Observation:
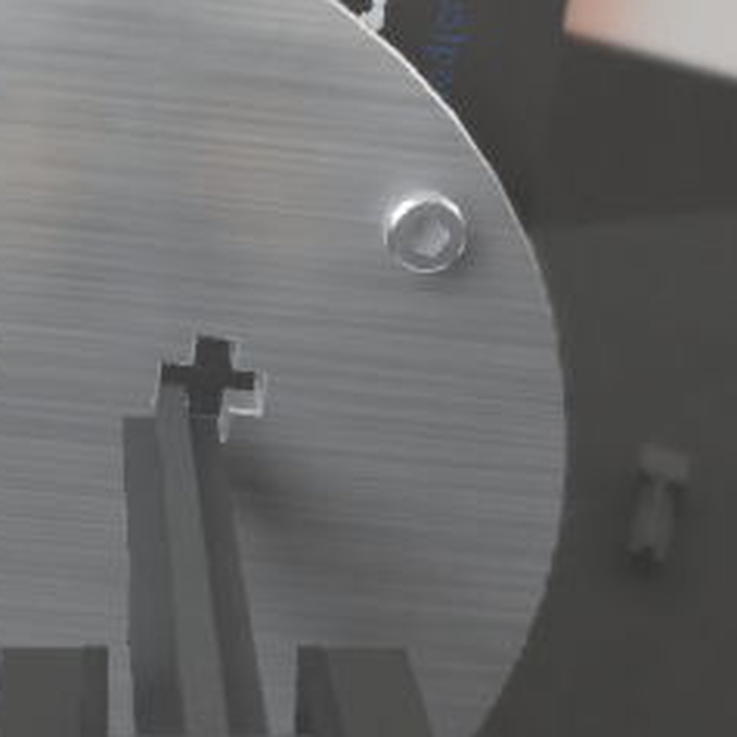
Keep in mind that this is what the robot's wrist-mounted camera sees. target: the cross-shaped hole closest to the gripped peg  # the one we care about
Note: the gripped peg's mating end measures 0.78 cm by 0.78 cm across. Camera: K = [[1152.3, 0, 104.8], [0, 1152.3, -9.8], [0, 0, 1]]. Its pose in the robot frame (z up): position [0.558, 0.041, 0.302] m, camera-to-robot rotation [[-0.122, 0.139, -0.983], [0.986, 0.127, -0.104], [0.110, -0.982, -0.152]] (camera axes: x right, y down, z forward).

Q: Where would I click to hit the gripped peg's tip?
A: (169, 429)
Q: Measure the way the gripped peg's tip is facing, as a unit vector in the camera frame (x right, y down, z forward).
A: [-0.01, -0.23, 0.97]
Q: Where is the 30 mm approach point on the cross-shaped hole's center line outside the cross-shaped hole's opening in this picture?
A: (258, 630)
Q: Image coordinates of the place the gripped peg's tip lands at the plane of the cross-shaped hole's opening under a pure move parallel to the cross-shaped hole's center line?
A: (166, 407)
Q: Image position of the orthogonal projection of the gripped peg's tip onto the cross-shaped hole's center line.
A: (214, 410)
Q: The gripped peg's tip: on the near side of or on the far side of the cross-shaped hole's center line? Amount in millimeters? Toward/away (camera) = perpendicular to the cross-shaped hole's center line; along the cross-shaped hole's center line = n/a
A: Far side, 1.1 mm
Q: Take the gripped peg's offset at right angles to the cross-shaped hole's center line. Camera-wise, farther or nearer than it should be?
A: Farther
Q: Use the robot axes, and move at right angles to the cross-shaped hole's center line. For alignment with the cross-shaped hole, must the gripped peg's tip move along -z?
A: No
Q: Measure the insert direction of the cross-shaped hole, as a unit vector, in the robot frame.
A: [-0.99, -0.13, 0.00]
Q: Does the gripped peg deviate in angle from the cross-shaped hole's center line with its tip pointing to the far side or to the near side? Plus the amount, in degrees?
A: Near side, 4 deg
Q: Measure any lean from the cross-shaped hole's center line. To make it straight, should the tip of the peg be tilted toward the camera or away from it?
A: The tip should be tilted 4° away from the camera.
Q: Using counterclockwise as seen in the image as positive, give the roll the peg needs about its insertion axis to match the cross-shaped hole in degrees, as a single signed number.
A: -6
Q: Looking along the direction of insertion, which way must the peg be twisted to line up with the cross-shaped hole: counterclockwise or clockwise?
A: clockwise
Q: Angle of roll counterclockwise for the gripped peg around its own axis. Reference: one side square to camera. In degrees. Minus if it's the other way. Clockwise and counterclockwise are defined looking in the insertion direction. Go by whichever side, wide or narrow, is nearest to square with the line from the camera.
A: -6
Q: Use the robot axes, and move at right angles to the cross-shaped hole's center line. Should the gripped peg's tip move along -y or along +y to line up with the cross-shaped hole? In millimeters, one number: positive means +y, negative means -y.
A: +3.6
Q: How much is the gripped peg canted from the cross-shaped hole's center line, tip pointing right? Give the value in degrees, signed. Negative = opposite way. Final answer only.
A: +1
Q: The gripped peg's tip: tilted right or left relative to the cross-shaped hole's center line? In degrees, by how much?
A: Right, 1 deg
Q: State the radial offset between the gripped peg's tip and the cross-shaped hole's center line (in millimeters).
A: 4.2 mm
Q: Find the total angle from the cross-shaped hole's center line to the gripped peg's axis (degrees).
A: 4 deg
